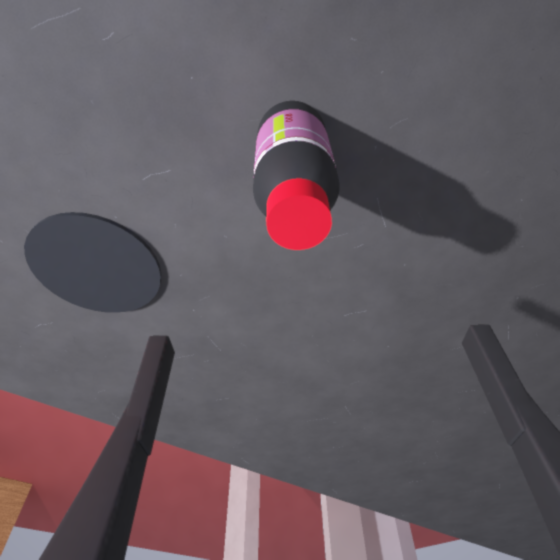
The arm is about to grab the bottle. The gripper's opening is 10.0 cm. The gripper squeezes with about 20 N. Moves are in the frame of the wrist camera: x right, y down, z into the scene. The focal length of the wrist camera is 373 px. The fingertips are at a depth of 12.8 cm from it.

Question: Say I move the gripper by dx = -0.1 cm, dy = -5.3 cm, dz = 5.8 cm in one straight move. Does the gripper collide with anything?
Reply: No

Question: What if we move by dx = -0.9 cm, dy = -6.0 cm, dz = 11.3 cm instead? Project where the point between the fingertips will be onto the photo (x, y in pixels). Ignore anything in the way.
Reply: [285, 218]

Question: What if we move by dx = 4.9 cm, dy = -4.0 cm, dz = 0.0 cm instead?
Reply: [460, 221]
